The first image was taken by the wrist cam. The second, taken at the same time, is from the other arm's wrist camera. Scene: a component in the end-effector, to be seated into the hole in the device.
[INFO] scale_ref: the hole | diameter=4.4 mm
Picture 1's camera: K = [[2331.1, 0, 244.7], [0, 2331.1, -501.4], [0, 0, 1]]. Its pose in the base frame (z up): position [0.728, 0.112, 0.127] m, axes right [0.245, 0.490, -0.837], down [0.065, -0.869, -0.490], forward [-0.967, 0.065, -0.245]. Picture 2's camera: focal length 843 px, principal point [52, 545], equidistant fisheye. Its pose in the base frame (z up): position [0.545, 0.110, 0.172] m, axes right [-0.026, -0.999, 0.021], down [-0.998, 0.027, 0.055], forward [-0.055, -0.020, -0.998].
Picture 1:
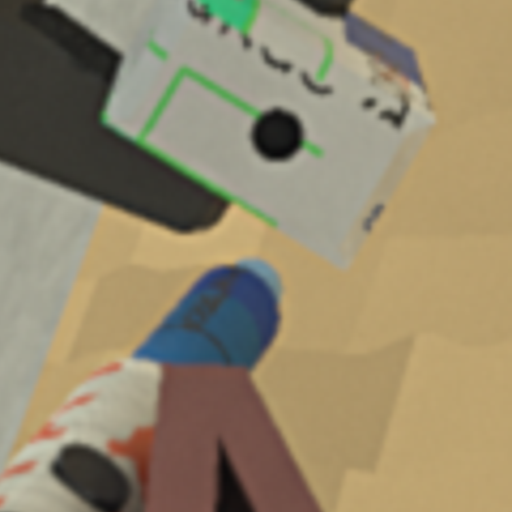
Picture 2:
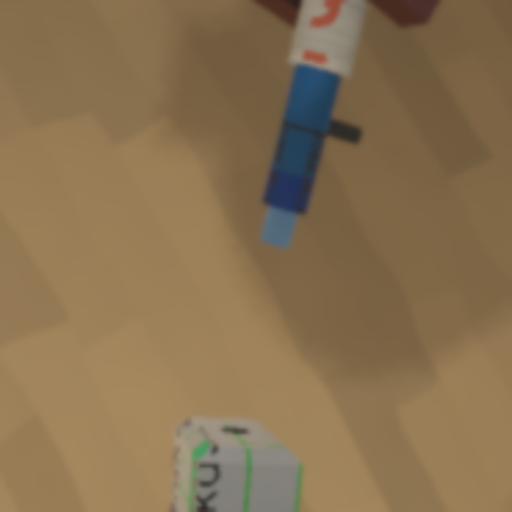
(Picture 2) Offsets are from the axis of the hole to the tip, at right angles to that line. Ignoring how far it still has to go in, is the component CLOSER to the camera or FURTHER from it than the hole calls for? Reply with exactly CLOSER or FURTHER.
FURTHER

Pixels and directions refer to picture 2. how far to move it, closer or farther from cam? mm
closer, 2 mm

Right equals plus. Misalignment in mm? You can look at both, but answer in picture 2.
4 mm

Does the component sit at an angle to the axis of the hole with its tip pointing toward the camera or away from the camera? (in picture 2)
away

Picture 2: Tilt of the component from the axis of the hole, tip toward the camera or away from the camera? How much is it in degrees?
away, 8.4°

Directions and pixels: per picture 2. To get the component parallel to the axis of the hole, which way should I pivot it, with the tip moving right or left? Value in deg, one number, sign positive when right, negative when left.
12.3

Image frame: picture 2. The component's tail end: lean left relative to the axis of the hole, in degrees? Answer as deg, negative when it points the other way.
-12.3
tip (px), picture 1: [254, 286]
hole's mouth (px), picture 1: [277, 135]
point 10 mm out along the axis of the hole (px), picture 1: [277, 165]
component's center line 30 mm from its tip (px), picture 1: [111, 467]
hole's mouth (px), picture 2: [235, 430]
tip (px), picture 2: [274, 243]
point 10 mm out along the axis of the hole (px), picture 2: [239, 359]
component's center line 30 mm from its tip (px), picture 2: [326, 36]
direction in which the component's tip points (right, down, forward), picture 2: [-0.19, 0.85, 0.50]
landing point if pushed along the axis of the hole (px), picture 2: [263, 430]
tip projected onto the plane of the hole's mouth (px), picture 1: [258, 189]

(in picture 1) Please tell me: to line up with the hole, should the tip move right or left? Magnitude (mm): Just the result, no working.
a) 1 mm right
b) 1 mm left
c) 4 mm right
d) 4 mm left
a

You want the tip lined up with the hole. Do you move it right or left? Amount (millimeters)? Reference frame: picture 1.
right, 1 mm
